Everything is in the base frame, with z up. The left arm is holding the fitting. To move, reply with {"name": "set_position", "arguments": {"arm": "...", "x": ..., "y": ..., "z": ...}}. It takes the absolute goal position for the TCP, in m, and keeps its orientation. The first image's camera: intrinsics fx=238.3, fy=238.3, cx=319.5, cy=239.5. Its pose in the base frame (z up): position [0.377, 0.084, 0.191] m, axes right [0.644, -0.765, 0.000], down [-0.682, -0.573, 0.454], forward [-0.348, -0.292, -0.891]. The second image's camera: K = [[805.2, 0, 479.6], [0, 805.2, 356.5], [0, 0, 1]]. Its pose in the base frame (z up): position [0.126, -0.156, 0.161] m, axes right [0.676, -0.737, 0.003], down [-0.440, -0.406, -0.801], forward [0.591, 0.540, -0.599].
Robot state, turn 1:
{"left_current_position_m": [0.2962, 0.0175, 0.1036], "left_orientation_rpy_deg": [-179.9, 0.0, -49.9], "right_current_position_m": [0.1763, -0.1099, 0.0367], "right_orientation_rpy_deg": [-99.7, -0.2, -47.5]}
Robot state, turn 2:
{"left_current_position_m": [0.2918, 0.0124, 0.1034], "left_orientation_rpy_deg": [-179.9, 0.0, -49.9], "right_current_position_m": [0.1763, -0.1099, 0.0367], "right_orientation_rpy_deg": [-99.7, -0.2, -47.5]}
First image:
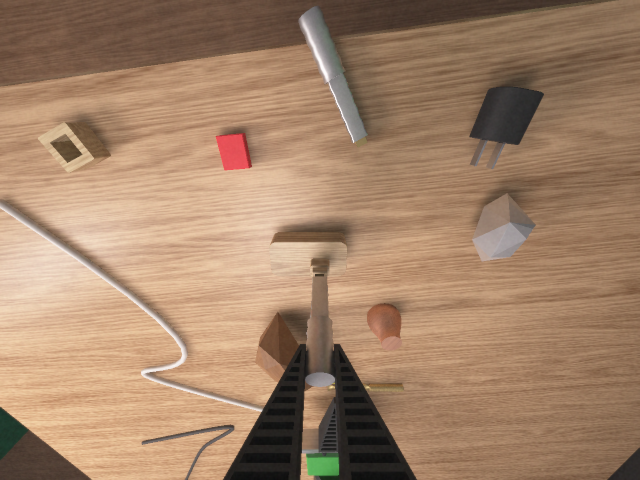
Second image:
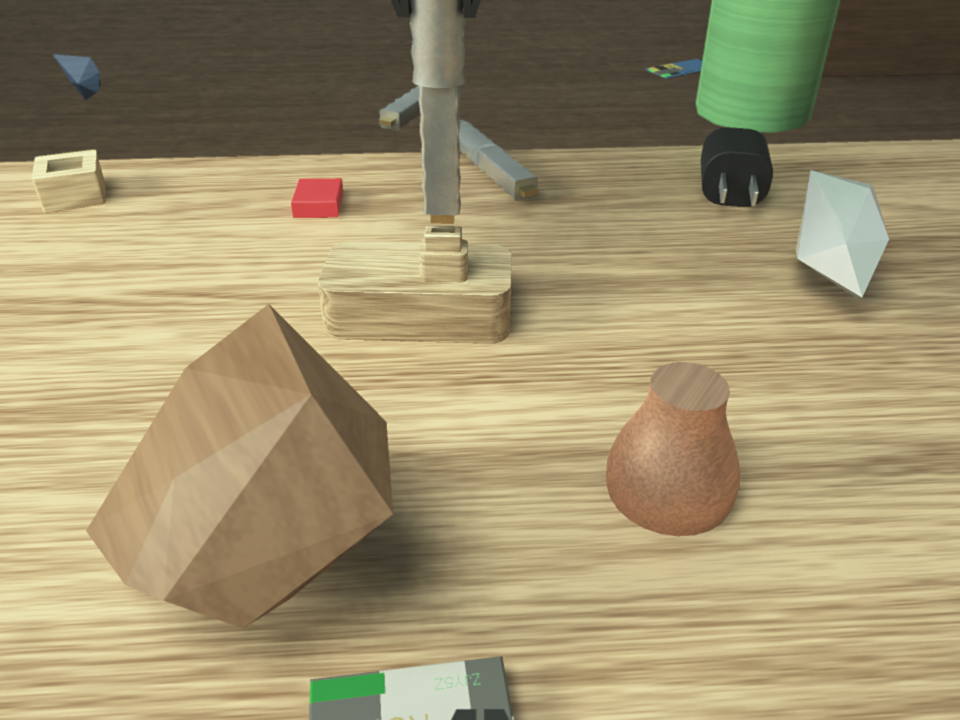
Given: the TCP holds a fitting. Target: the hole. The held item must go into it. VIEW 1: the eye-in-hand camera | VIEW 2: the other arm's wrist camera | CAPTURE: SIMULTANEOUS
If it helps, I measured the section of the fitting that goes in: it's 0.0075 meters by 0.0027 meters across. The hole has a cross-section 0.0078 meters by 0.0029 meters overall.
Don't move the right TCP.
{"name": "set_position", "arguments": {"arm": "right", "x": 0.1763, "y": -0.1099, "z": 0.0367}}
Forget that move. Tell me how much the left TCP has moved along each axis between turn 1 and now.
[-0.0044, -0.0051, -0.0002]
